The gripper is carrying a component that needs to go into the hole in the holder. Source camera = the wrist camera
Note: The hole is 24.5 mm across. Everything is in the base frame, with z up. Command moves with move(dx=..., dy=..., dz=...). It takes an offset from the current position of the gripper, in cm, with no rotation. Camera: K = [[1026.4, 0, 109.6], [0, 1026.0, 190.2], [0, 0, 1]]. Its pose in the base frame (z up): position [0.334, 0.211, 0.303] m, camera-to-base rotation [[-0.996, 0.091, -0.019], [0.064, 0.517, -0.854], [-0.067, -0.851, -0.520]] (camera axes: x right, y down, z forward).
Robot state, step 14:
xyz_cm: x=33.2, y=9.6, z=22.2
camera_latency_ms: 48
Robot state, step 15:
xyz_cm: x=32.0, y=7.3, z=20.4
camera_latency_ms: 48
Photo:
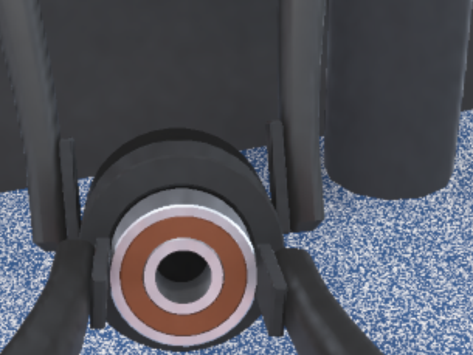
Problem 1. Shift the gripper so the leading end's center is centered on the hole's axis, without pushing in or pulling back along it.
move(dx=0.0, dy=0.0, dz=0.0)
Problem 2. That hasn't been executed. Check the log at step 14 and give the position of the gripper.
x=33.2, y=9.6, z=22.2
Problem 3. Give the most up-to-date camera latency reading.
48 ms
